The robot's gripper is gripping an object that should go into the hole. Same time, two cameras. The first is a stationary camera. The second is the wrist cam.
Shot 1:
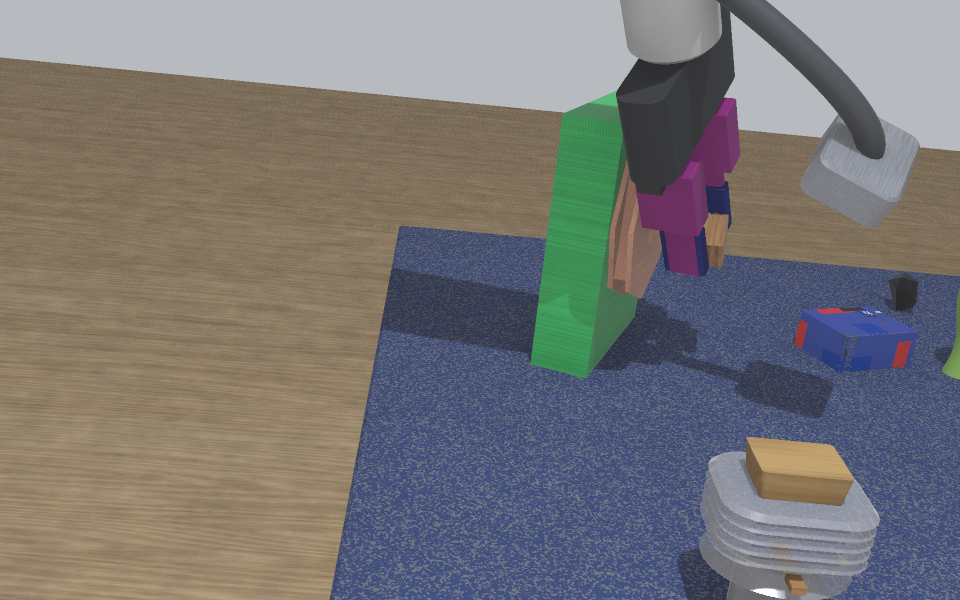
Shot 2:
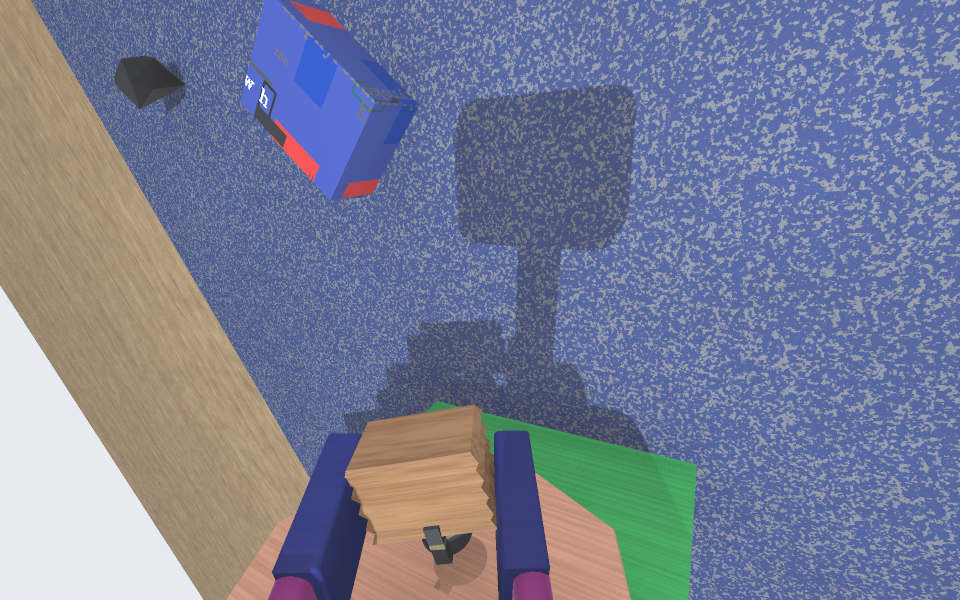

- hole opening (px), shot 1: [650, 235]
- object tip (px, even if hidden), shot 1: [669, 236]
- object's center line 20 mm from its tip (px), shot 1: [703, 239]
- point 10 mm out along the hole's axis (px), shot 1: [667, 239]
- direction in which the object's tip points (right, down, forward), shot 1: [-0.96, -0.11, 0.27]
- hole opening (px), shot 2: [460, 558]
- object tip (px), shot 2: [449, 534]
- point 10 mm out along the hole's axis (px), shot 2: [455, 530]
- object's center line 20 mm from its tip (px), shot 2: [428, 476]
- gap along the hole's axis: 11.0 mm
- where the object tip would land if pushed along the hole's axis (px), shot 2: [455, 564]
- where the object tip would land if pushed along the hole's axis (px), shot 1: [651, 232]

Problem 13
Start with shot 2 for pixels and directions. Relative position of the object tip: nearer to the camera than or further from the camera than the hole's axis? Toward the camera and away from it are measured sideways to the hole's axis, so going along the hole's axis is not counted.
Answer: nearer

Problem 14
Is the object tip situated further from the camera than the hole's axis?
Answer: no

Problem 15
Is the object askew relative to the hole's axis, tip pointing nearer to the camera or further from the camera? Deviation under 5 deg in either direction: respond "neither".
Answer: neither

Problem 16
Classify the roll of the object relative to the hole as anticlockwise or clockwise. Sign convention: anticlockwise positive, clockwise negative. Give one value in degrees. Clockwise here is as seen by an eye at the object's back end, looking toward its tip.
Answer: 26

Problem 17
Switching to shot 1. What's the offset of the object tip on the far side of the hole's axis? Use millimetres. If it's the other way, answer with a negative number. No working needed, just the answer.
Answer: -0.3
